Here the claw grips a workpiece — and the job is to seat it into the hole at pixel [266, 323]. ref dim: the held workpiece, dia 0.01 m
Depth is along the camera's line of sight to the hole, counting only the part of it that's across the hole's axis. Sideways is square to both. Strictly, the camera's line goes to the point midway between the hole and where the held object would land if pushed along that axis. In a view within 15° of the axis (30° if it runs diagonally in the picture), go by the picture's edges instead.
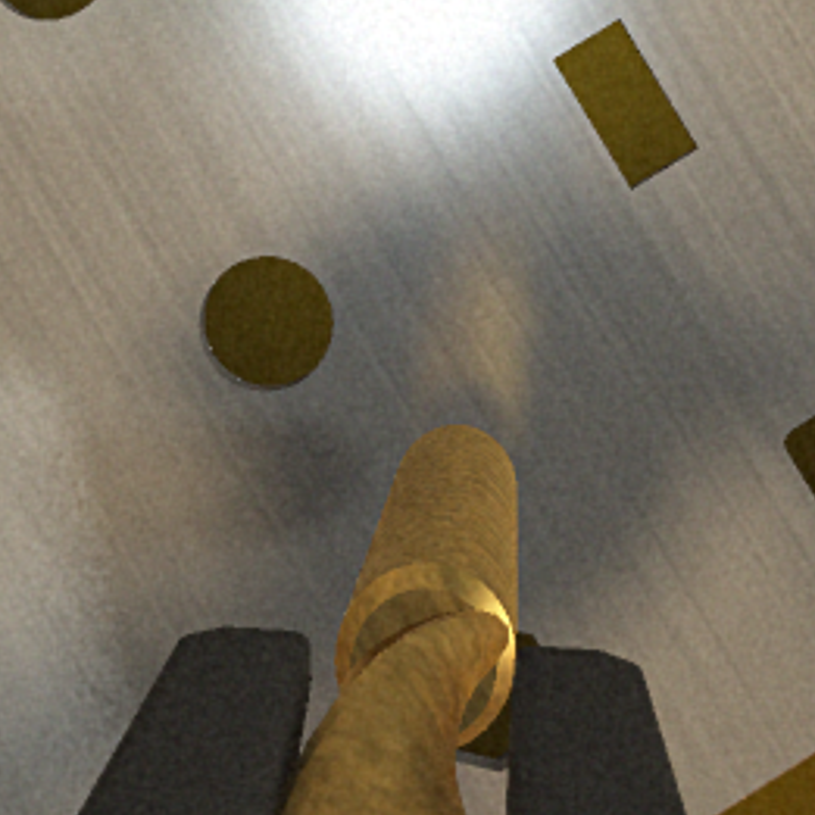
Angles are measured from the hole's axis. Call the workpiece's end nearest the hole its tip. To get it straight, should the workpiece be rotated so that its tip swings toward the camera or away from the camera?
Toward the camera
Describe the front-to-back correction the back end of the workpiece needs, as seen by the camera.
Leaning away from the camera
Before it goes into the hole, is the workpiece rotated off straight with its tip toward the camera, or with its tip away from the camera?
It's rotated with its tip away from the camera.
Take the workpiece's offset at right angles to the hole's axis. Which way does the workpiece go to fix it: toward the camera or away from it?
Toward the camera, 4 mm.
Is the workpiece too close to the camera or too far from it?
Too far
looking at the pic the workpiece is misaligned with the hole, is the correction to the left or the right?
to the left
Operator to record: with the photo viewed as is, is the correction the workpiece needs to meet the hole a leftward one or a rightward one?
Leftward
